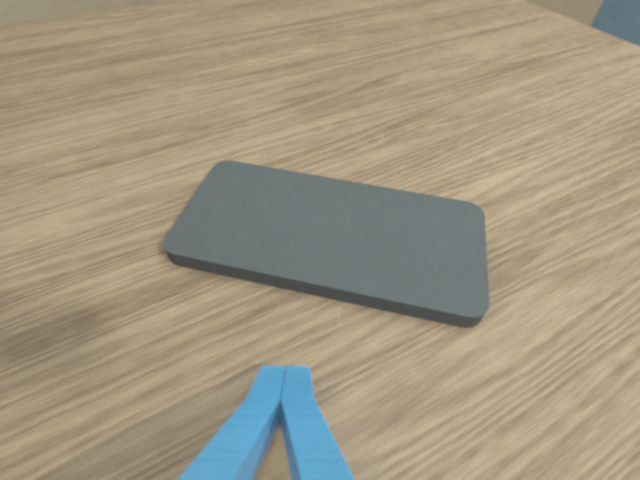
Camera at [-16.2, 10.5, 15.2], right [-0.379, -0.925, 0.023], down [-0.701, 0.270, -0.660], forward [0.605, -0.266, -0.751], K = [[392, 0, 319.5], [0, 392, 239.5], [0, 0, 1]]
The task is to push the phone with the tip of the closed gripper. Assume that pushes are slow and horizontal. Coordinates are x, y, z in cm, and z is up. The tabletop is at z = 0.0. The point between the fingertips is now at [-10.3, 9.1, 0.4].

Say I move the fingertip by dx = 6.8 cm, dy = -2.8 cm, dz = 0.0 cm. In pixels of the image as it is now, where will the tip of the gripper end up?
[294, 233]

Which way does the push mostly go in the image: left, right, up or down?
up

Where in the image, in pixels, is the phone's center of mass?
[330, 231]

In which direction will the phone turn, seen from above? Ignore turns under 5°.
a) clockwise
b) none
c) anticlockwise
a

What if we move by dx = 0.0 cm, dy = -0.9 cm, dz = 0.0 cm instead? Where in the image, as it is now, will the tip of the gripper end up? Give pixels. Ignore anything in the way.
[306, 369]

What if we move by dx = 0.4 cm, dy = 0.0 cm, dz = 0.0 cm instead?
[282, 368]

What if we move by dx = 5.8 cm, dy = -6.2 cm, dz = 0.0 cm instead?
[363, 230]
